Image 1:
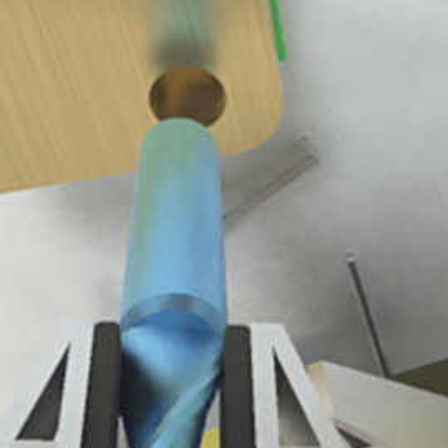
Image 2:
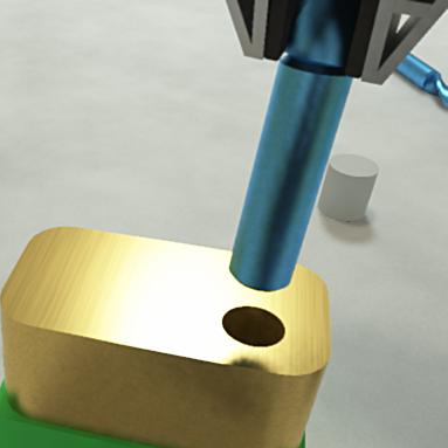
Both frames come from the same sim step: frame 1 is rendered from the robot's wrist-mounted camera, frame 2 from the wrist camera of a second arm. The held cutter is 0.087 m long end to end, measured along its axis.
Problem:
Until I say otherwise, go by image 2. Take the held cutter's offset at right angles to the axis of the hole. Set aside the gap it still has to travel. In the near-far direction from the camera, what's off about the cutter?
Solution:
It's too near the camera.
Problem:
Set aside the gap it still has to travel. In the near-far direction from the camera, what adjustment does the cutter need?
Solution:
Move it farther from the camera.
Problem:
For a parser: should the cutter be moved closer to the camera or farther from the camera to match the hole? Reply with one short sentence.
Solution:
It should be moved farther from the camera.
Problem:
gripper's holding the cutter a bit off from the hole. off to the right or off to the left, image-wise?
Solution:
to the left
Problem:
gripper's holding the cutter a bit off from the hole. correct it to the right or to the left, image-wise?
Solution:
to the right
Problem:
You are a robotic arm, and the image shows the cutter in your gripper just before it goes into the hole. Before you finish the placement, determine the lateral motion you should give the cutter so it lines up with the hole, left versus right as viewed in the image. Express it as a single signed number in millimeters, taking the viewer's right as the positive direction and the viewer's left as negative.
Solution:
+1.1 mm
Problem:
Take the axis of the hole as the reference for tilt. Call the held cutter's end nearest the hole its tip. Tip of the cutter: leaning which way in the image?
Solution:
Left
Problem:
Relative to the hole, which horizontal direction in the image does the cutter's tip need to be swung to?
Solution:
Right
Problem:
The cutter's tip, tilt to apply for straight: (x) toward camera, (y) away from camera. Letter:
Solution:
y
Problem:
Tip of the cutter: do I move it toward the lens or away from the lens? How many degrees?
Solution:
Away from the lens, 8°
